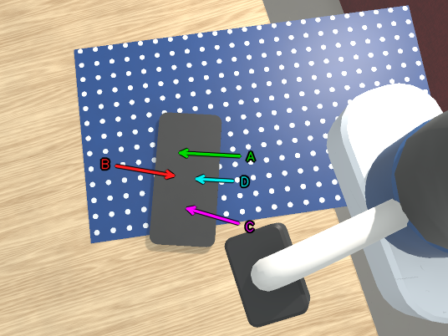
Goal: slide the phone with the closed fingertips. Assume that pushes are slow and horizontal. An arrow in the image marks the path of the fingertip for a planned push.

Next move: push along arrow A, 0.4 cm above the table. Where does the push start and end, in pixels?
From (239, 156) to (180, 152)

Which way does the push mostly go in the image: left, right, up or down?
left

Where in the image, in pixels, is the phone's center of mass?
(186, 178)

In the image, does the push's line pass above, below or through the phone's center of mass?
Above it

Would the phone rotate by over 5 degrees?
Yes.
